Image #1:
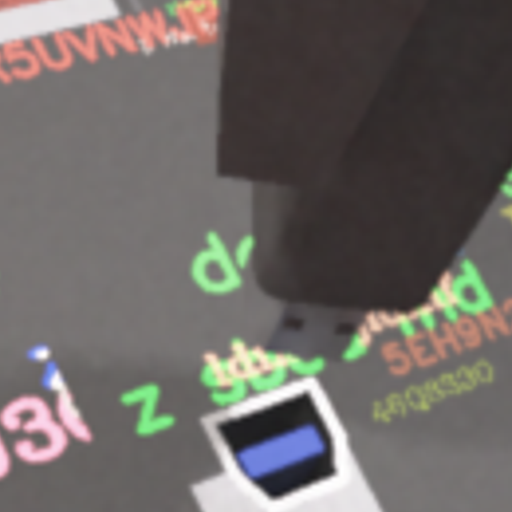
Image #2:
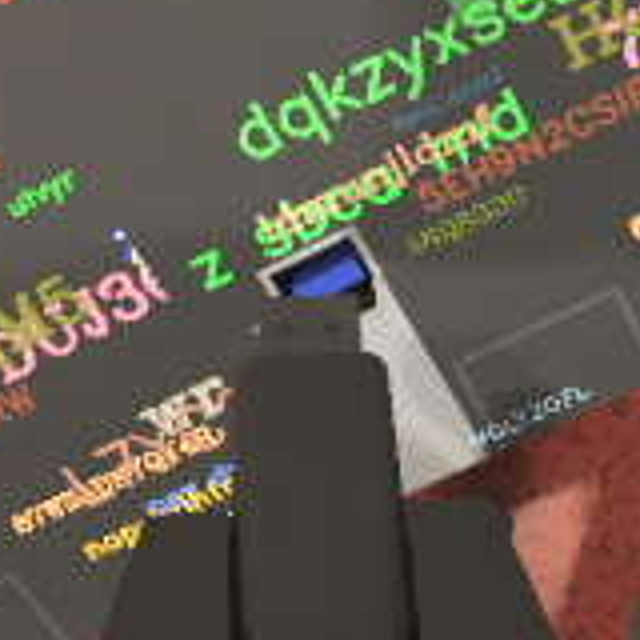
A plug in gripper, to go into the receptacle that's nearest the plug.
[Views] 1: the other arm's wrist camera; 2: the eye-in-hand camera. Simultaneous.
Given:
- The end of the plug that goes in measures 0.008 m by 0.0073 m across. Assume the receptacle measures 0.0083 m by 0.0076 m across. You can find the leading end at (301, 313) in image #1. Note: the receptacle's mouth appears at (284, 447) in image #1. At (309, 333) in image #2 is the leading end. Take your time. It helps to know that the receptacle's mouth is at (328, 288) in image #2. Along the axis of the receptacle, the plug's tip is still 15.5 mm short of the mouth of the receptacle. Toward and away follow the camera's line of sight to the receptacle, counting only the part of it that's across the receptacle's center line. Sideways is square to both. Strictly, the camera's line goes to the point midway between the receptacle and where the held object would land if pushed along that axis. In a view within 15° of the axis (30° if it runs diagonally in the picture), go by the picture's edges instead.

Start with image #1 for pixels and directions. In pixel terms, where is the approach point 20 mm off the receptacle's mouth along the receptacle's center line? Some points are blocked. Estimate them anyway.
(343, 345)
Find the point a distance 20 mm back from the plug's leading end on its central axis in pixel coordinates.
(371, 175)
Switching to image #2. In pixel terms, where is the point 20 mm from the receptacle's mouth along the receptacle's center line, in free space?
(337, 406)
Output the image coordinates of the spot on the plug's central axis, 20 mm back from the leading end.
(316, 470)
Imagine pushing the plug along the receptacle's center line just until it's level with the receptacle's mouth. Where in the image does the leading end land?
(305, 246)
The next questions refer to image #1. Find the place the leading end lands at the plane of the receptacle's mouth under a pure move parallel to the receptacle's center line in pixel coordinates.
(259, 395)
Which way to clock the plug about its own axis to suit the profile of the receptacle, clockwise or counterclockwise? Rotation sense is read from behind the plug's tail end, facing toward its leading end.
counterclockwise
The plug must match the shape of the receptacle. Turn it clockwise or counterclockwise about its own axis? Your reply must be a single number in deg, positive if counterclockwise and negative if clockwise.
26
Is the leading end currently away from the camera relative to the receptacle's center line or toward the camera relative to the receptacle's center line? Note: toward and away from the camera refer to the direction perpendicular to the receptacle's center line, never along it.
away
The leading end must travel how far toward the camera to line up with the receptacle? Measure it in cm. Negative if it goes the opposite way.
0.3
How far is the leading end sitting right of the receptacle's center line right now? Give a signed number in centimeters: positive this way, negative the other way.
-0.4
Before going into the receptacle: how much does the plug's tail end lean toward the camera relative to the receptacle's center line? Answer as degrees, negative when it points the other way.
0
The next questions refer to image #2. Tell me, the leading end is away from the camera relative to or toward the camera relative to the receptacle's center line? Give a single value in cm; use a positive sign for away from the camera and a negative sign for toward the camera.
-0.4
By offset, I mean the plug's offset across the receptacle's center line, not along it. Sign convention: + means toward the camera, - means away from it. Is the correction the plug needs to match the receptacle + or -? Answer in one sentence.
The correction is -.
